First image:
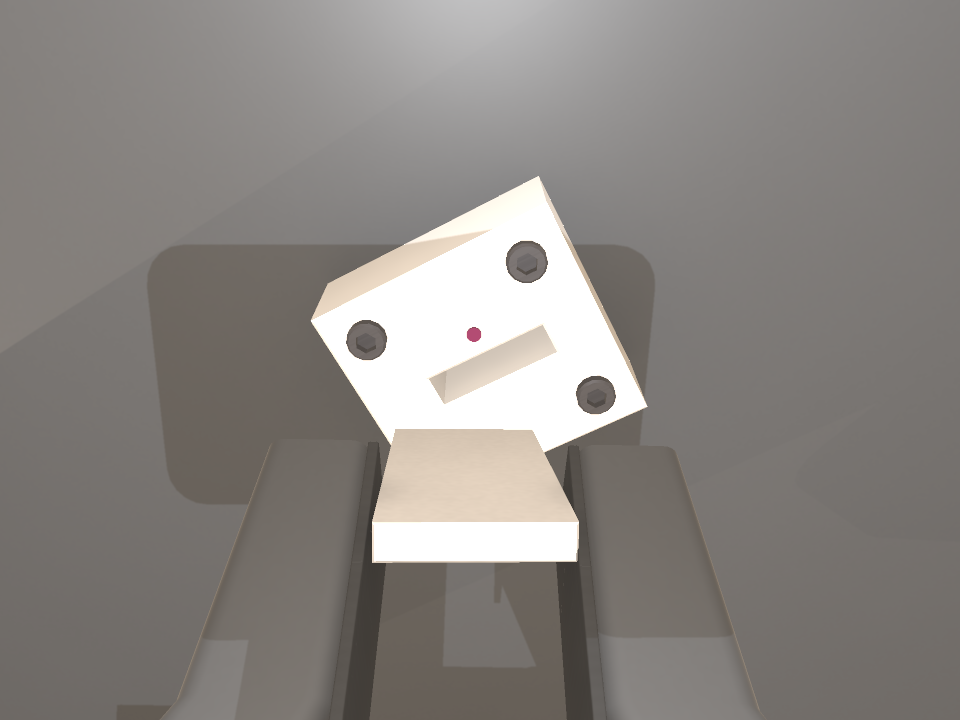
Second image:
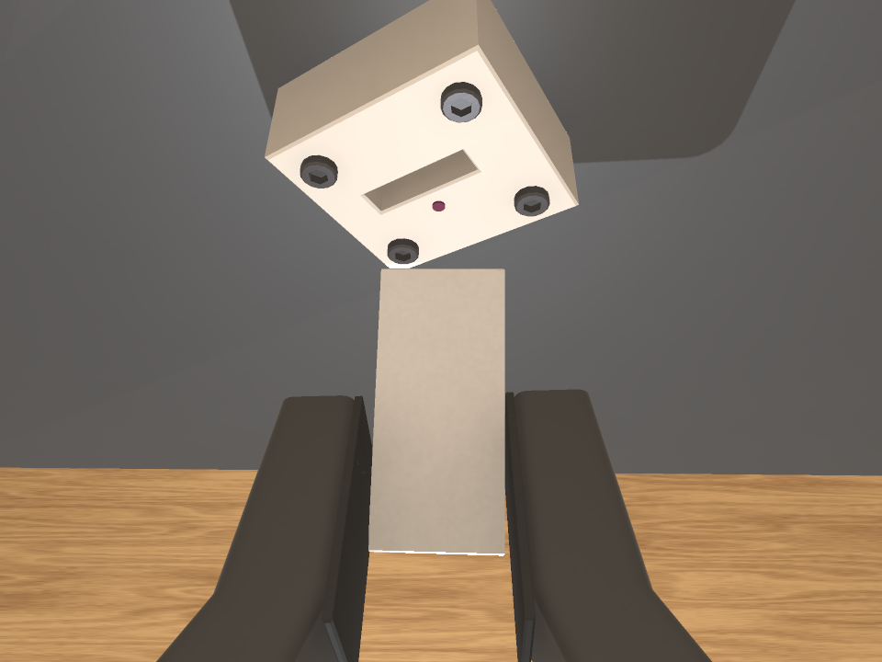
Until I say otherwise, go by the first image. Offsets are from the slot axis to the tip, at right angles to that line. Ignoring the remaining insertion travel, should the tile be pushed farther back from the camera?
No.
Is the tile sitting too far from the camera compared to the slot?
Yes
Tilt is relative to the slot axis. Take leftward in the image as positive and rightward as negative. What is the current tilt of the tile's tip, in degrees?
2°
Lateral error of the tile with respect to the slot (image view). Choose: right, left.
Left
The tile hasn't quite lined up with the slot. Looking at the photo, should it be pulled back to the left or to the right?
It should be pulled back to the right.
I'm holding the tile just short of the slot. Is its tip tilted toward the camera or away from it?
Away from the camera.
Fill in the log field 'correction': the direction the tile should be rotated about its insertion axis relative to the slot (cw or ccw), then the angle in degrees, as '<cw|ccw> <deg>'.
ccw 28
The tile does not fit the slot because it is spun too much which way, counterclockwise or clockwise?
clockwise
